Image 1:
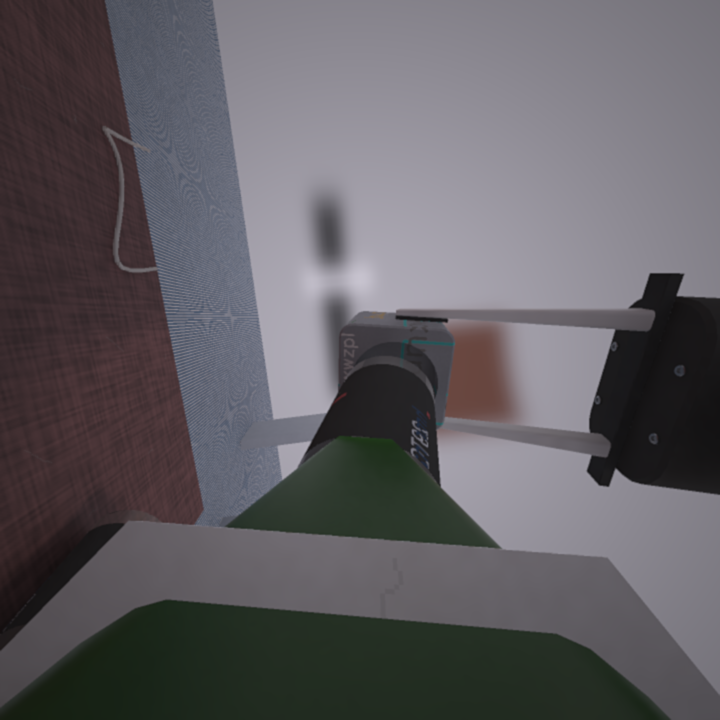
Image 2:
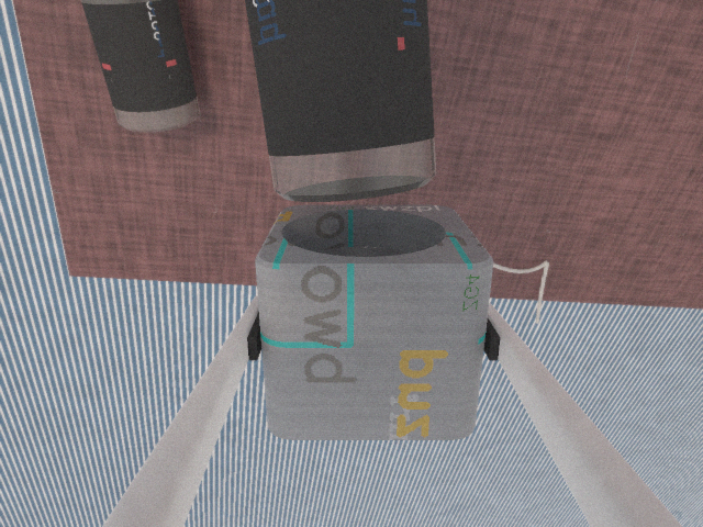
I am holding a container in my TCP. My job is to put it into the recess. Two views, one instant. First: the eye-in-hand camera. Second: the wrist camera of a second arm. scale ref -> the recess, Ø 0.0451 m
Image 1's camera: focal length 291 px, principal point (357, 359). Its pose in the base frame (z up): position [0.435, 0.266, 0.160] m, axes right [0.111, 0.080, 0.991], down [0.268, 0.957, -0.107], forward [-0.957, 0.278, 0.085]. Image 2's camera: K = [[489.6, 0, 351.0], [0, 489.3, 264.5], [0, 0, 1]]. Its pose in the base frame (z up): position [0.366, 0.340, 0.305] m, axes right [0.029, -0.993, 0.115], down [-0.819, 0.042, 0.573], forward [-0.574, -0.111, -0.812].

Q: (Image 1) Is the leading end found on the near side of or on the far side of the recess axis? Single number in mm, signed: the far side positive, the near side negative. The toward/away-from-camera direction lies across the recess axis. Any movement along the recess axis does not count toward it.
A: 2.2

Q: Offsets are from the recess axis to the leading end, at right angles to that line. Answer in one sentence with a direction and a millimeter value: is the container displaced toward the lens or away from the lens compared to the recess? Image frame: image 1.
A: It is displaced 2.2 mm away from the lens.

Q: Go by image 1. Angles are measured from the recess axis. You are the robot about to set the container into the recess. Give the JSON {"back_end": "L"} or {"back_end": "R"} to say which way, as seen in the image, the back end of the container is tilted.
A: {"back_end": "L"}

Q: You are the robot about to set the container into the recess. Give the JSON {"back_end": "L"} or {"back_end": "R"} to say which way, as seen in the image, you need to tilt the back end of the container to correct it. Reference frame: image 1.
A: {"back_end": "R"}

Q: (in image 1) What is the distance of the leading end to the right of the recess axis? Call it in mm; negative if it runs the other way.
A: -2.6

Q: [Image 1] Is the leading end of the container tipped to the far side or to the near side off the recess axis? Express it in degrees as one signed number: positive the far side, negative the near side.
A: -6
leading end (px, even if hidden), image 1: (387, 396)
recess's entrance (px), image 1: (393, 384)
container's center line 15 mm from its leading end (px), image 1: (383, 413)
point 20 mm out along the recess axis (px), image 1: (392, 400)
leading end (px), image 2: (355, 187)
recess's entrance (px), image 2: (363, 229)
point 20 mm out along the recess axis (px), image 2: (364, 156)
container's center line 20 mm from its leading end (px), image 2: (347, 111)
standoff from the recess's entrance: 11.2 mm
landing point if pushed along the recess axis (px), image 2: (355, 226)
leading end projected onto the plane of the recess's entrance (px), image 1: (388, 387)
